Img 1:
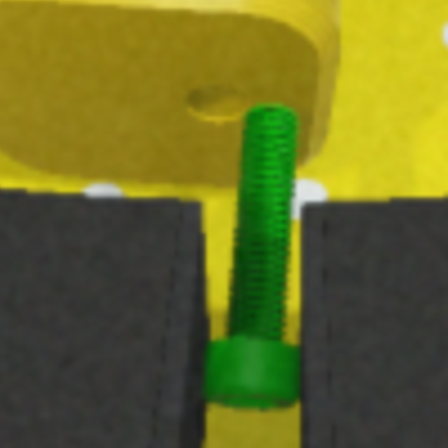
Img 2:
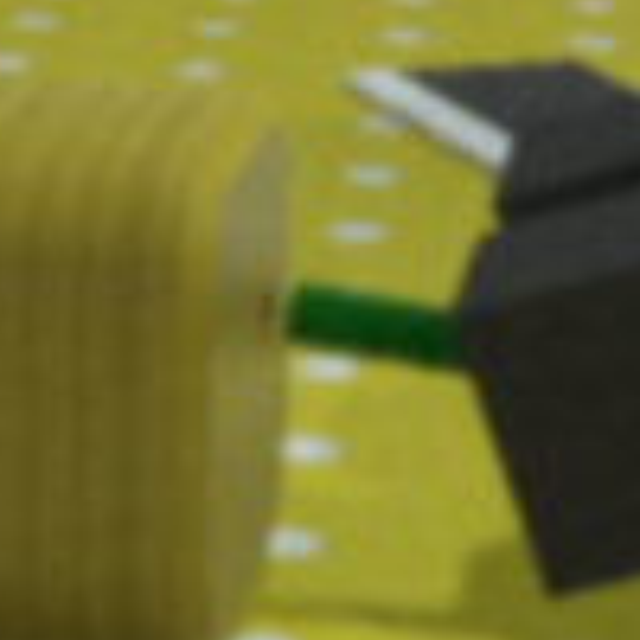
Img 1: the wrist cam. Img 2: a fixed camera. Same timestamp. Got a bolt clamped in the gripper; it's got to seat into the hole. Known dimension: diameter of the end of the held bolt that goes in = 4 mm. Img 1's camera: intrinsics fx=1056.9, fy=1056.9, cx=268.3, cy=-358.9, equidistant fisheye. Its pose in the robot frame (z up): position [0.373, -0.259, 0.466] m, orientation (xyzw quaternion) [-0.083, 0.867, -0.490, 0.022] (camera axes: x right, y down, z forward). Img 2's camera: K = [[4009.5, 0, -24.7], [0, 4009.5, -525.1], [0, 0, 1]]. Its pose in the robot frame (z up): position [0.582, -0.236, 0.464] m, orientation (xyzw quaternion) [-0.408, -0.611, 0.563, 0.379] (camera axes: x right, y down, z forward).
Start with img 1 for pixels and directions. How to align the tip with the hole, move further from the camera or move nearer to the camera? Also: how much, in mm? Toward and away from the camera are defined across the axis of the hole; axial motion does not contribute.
0.2 mm nearer
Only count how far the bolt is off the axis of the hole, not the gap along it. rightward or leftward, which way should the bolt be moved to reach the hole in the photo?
leftward
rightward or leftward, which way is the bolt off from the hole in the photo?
rightward
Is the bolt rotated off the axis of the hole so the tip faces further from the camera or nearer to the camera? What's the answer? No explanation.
Nearer
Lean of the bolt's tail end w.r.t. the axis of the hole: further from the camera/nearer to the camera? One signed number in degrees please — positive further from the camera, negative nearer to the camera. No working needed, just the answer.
6
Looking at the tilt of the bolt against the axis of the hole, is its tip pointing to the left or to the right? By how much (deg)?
3 degrees right
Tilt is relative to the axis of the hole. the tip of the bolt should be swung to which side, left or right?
left
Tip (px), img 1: [271, 115]
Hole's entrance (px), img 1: [217, 104]
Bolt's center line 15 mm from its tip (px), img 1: [257, 312]
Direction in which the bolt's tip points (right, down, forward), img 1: [0.06, -0.60, 0.80]
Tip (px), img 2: [292, 312]
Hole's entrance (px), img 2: [268, 328]
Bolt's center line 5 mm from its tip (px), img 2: [382, 328]
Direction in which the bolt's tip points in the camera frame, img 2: [-0.96, -0.13, 0.27]
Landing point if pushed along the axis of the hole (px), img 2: [279, 311]
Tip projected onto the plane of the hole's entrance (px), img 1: [271, 107]
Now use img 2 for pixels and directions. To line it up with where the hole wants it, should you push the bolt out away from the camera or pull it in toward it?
Pull in
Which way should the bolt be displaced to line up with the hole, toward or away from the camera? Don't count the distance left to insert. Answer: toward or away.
toward
